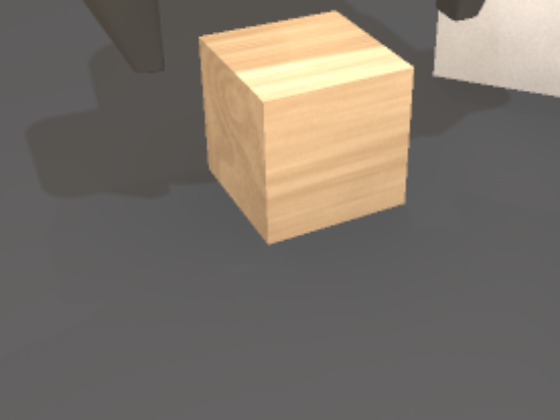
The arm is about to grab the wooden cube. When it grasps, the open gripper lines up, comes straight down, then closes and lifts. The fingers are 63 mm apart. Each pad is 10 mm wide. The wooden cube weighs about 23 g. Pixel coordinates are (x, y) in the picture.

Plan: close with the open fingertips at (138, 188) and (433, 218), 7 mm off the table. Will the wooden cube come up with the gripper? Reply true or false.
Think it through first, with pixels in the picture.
Way in: clear.
The fingers overlap it by 27 mm from their tips.
They meet a corner or a slope.
That's too steep for friction to hold.
Answer: false
